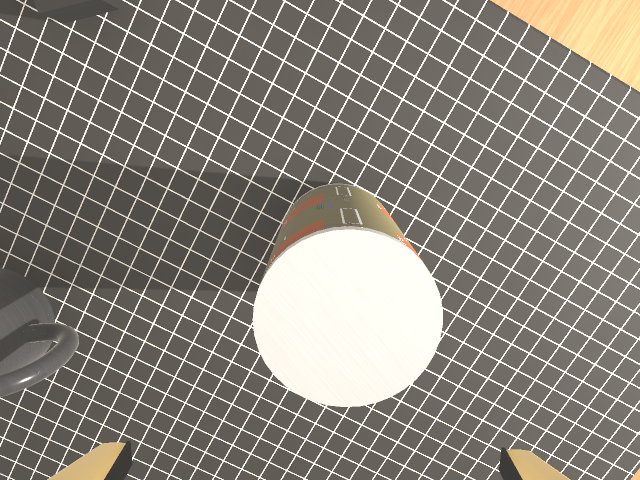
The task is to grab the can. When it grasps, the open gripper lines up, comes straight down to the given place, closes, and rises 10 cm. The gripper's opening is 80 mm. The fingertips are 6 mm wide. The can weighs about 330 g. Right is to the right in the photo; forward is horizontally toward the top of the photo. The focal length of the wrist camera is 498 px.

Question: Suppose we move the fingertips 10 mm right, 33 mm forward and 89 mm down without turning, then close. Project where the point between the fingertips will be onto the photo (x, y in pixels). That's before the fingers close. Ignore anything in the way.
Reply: [345, 223]

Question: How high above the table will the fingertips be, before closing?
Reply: 100 mm

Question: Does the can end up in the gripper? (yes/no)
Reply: no
